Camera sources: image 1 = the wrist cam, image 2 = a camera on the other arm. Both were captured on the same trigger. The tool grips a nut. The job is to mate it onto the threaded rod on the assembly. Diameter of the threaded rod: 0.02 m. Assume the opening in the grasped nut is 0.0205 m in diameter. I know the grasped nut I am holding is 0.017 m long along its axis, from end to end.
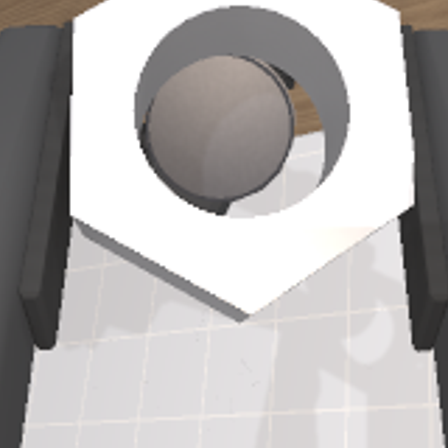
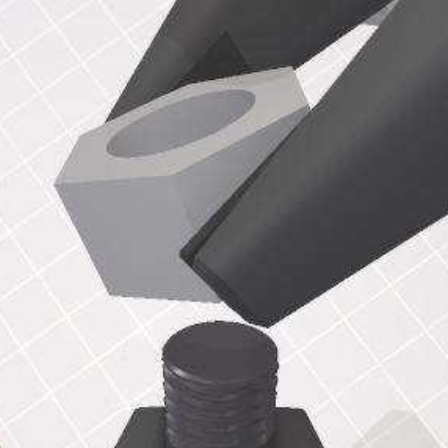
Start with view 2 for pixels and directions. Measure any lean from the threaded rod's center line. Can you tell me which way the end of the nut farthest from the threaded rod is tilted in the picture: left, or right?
Left
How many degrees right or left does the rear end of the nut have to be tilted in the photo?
17.3° right.
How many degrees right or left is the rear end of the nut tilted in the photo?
17.3° left.
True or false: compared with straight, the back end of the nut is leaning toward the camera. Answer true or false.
true
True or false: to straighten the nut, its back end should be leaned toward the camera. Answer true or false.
false
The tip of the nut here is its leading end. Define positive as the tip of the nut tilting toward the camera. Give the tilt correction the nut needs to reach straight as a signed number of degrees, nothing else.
5.5
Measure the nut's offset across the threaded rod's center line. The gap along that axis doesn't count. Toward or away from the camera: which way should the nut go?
Toward the camera
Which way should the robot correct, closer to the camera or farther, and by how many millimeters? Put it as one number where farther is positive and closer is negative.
-1.8 mm
